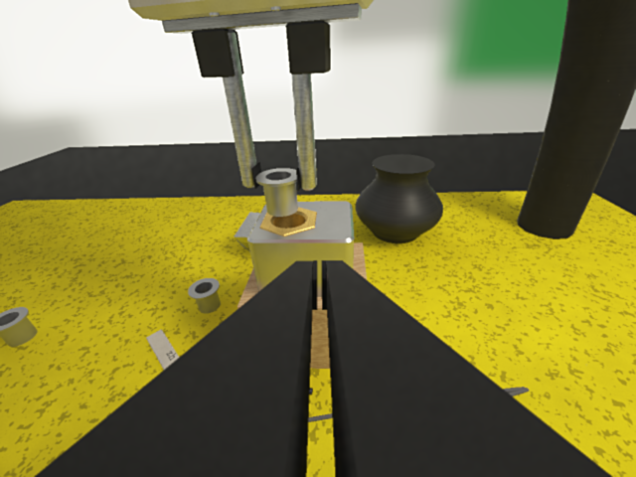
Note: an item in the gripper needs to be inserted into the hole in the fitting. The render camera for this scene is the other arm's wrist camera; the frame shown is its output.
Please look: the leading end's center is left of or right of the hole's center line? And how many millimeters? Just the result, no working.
left, 4 mm
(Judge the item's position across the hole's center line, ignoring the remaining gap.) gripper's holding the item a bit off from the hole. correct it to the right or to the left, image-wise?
to the right
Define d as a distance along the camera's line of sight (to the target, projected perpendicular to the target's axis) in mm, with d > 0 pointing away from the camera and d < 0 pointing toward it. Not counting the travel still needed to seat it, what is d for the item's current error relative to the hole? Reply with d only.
4
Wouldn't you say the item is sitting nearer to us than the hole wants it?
No
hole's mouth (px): (289,218)
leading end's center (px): (282,209)
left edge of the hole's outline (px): (273,220)
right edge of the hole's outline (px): (305,217)
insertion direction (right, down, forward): [0.05, 0.85, 0.53]
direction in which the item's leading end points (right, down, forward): [0.05, 0.85, 0.53]
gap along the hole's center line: 7 mm
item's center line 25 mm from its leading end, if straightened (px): (278,179)
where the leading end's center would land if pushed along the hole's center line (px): (283,217)
